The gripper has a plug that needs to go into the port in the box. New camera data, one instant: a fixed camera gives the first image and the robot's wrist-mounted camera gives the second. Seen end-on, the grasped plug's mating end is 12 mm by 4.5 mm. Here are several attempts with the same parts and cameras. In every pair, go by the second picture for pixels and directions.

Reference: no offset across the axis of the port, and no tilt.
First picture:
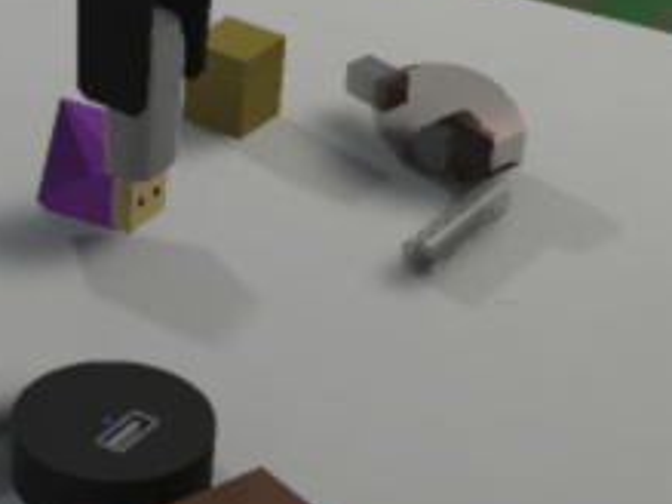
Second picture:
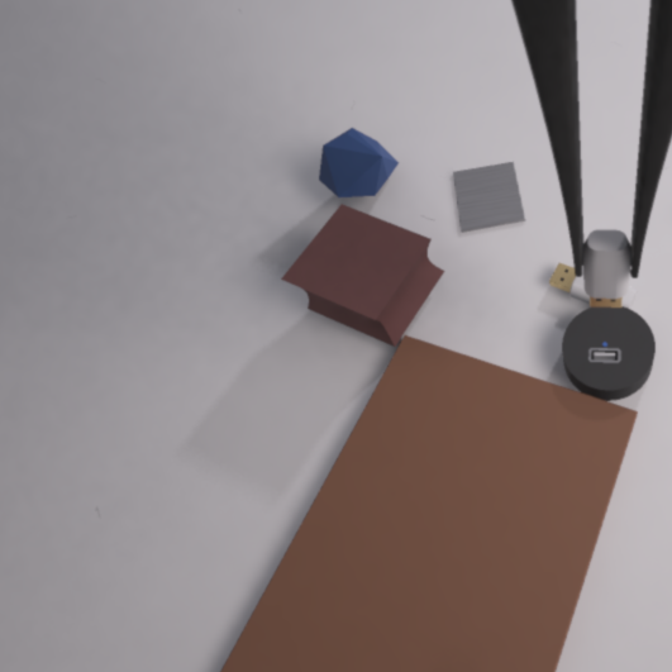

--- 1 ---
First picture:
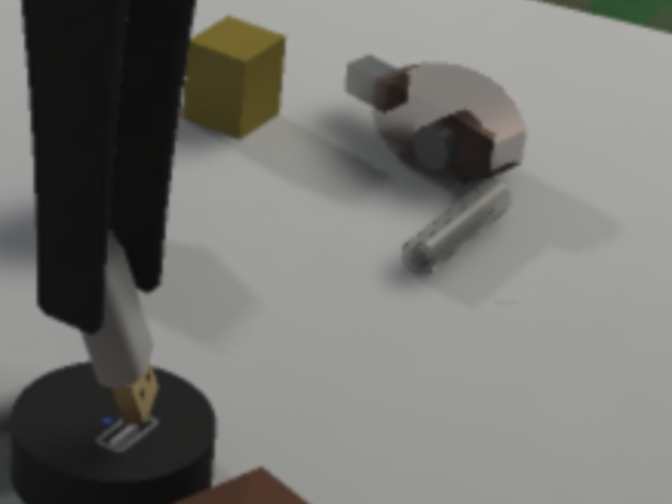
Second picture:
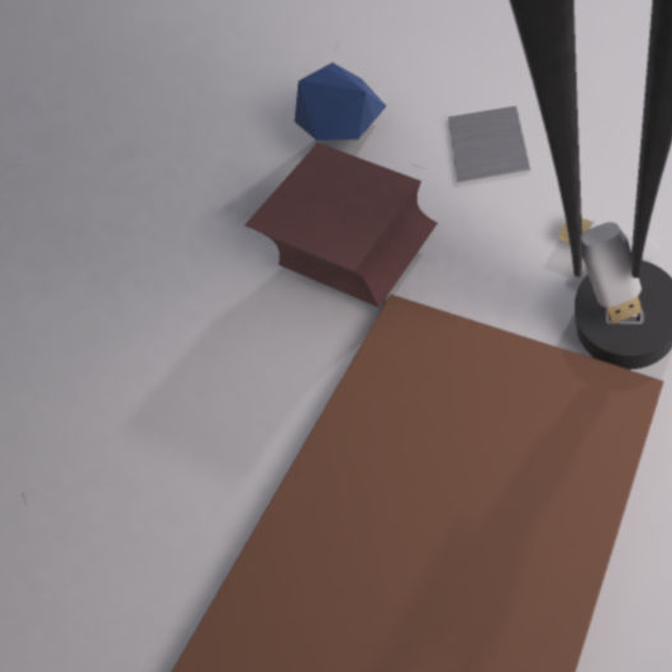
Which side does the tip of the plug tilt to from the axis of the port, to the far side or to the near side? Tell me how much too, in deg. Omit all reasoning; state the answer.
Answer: 11.0° to the near side
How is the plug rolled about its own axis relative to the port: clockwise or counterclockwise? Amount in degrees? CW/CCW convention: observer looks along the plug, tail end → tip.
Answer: 21.4° counterclockwise

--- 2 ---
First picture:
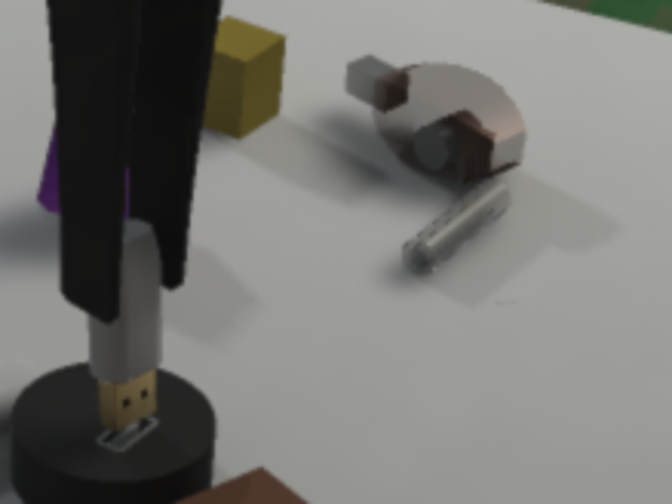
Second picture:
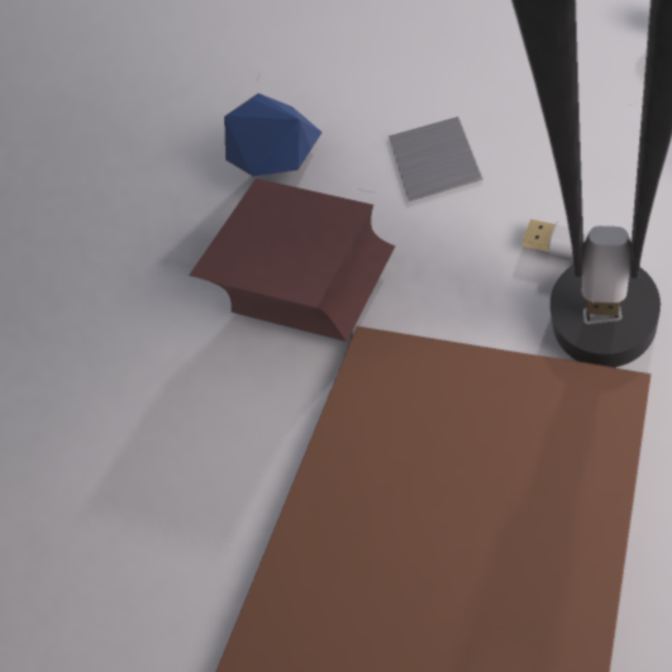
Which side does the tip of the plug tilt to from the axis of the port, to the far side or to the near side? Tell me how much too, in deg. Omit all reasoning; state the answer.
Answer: 7.8° to the near side
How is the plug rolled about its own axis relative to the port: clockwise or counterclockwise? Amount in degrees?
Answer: 9.0° clockwise

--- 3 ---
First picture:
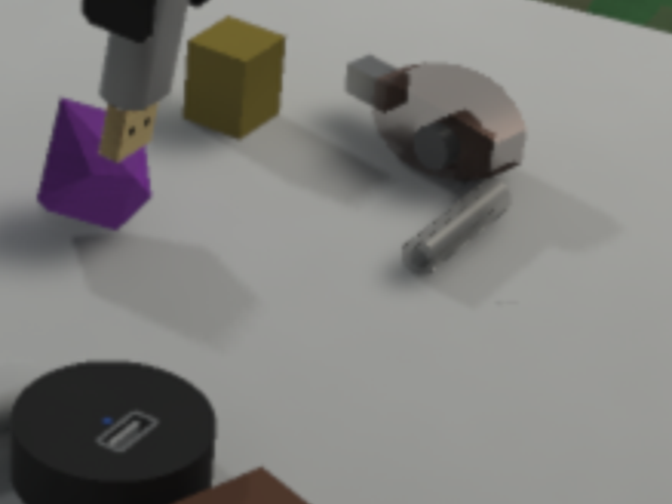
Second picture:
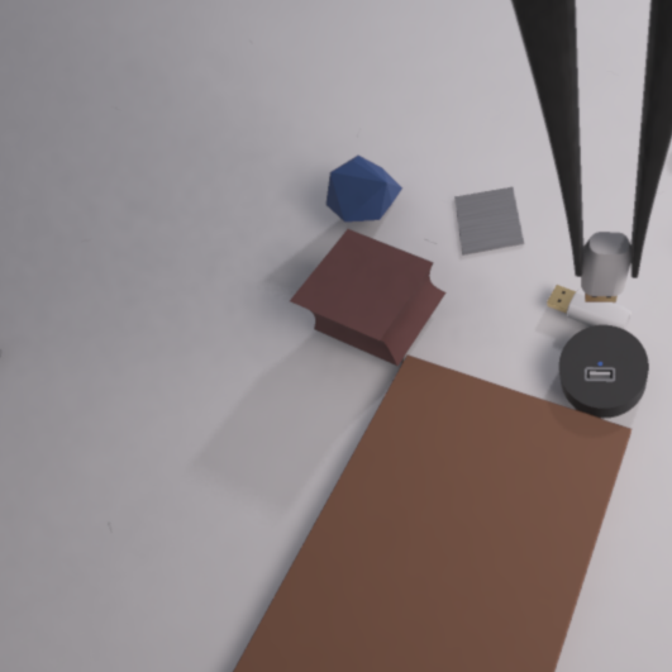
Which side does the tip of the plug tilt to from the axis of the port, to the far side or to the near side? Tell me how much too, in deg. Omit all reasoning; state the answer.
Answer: 5.6° to the far side
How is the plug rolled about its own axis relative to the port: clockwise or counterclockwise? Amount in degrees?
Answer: 2.1° counterclockwise

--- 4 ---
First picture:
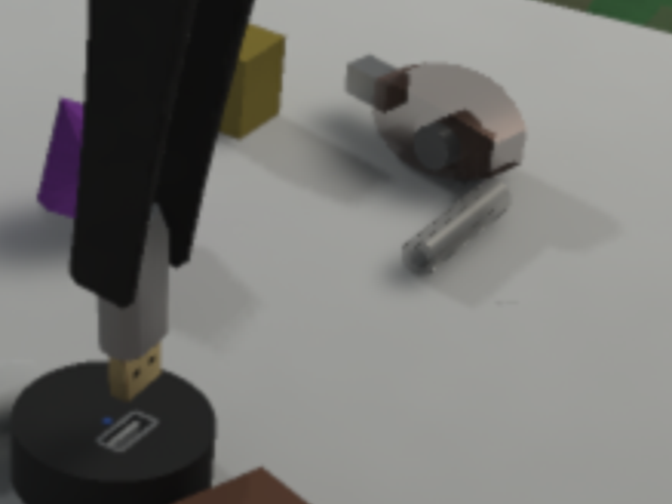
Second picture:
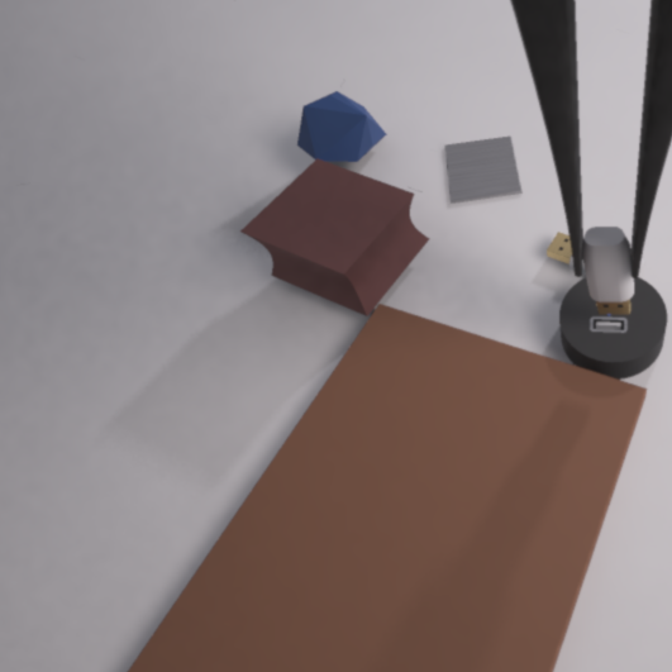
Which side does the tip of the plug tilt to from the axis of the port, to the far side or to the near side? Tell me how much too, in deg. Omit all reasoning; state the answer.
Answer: 0.2° to the near side
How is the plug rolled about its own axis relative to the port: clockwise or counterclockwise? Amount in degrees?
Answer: 1.4° clockwise
